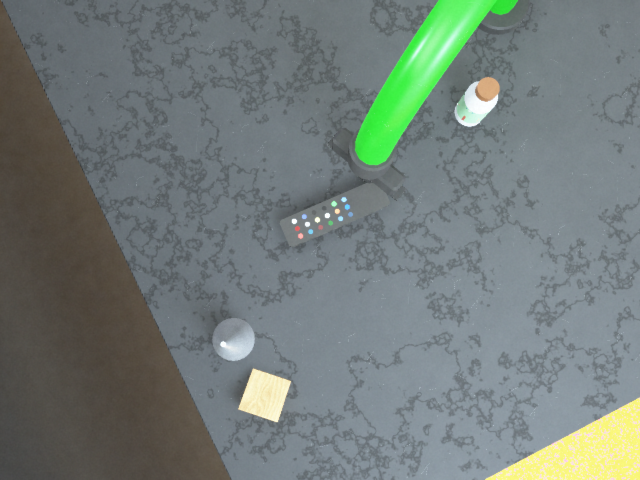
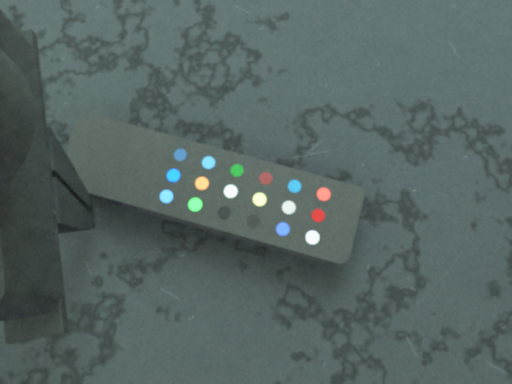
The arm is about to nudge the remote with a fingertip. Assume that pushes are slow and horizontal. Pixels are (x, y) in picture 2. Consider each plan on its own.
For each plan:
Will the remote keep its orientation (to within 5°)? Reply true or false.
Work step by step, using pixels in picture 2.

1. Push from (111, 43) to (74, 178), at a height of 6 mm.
Center of mass: (210, 189)
Looking along the push, its line passes 77 mm right of the center of mass.
Pushing on the right turns it counterclockwise.
Answer: false

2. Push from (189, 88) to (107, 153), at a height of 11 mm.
Center of mass: (210, 189)
Looking along the push, its line passes 53 mm right of the center of mass.
Pushing on the right turns it counterclockwise.
Answer: false

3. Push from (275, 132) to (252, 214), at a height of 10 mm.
Center of mass: (210, 189)
Looking along the push, its line passes 26 mm left of the center of mass.
Pushing on the left turns it clockwise.
Answer: false

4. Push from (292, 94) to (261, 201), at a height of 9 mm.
Center of mass: (210, 189)
Looking along the push, its line passes 29 mm left of the center of mass.
Pushing on the left turns it clockwise.
Answer: false

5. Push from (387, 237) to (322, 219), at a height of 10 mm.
Center of mass: (210, 189)
The line of the push goes through the center of mass.
That leaves almost no lever to turn it.
Answer: true

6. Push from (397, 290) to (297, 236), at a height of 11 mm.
Center of mass: (210, 189)
The line of the push goes through the center of mass.
That leaves almost no lever to turn it.
Answer: true

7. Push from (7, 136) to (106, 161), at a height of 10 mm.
Center of mass: (210, 189)
The line of the push goes through the center of mass.
That leaves almost no lever to turn it.
Answer: true

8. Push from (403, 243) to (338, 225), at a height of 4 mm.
Center of mass: (210, 189)
Looking along the push, its line passes 1 mm right of the center of mass.
That leaves almost no lever to turn it.
Answer: true
